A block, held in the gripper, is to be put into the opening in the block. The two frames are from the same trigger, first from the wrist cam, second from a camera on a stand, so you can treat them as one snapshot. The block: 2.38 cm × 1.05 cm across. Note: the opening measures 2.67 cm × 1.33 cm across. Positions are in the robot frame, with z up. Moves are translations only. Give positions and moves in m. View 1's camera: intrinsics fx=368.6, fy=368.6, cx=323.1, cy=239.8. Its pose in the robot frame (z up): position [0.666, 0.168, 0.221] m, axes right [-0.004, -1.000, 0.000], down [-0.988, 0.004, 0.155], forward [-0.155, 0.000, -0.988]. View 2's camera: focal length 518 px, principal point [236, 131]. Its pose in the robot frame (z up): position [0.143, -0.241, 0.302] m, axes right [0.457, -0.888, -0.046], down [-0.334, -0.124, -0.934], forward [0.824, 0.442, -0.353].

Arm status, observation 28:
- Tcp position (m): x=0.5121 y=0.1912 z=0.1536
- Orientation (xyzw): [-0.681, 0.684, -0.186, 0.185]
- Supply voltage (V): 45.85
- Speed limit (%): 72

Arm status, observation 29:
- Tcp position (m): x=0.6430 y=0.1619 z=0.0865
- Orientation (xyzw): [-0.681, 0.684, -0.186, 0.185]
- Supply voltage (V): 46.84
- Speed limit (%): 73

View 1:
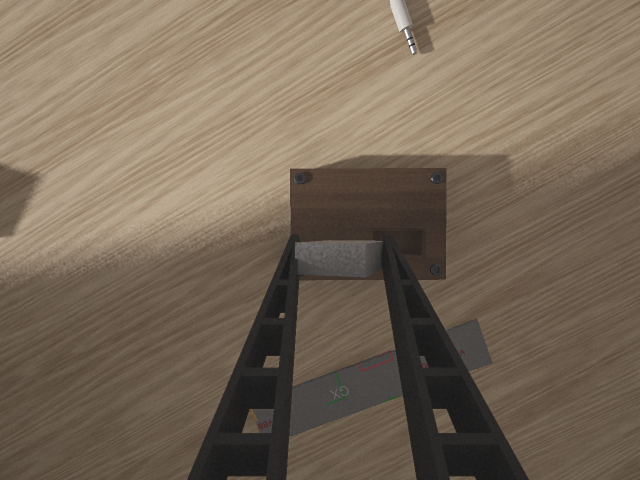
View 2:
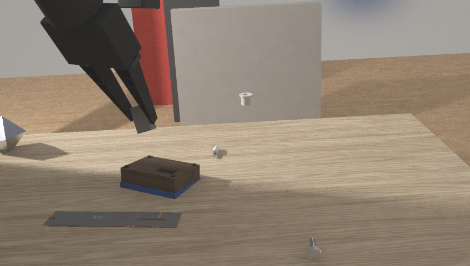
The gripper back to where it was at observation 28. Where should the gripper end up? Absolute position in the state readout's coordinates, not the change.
x=0.5121 y=0.1912 z=0.1536
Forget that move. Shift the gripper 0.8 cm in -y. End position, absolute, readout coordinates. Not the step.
x=0.6430 y=0.1539 z=0.0865
